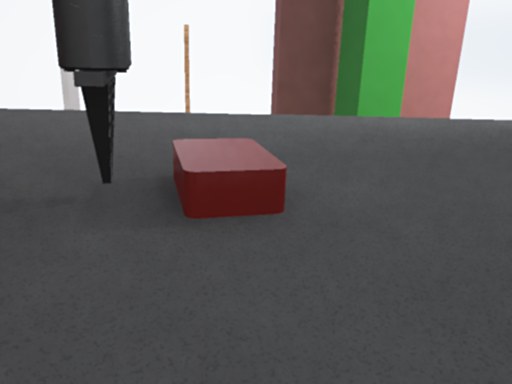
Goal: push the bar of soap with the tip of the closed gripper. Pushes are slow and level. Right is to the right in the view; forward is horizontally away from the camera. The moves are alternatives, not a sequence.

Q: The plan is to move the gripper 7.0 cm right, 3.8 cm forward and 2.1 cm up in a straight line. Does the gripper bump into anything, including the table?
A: Yes.

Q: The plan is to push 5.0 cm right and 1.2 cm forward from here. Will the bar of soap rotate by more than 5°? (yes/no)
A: no

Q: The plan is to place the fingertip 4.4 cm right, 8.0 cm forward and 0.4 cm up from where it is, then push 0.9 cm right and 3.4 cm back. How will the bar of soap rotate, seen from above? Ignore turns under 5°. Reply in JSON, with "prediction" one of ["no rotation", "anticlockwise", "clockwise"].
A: {"prediction": "no rotation"}

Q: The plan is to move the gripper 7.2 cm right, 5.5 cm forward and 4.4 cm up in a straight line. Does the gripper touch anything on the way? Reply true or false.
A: false

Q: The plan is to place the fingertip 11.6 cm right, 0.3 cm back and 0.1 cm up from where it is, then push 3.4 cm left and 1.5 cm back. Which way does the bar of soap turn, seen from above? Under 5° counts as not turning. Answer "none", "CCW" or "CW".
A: CW

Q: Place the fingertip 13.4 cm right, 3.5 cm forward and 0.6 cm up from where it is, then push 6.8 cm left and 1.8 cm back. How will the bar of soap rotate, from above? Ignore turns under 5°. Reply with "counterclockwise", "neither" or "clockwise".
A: neither

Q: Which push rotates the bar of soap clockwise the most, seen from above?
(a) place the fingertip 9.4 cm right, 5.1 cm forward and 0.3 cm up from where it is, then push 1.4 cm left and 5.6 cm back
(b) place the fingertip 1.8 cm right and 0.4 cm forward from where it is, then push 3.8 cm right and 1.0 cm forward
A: (a)

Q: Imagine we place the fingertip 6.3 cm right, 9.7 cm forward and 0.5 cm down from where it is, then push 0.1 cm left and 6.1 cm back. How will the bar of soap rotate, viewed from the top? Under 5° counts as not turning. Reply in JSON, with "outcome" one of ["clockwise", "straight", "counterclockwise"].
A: {"outcome": "straight"}

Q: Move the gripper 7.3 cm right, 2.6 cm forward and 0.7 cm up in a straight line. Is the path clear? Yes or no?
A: No

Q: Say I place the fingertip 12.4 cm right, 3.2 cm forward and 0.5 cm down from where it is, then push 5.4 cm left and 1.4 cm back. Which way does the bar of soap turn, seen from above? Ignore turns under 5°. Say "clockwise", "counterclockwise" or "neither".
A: neither

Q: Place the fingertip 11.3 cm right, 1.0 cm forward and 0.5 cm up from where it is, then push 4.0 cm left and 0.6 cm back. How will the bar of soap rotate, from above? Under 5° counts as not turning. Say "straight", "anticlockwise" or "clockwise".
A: clockwise

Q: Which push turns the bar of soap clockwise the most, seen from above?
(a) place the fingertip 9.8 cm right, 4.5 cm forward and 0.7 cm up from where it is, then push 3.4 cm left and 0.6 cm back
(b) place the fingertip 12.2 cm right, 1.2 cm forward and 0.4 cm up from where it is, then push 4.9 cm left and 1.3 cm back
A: (b)

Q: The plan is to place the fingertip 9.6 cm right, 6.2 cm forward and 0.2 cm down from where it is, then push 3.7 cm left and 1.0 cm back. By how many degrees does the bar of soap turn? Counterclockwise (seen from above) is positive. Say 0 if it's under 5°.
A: 20

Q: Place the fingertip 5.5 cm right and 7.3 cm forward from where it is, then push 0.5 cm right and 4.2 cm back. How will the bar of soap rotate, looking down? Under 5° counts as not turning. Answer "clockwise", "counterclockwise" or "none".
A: none
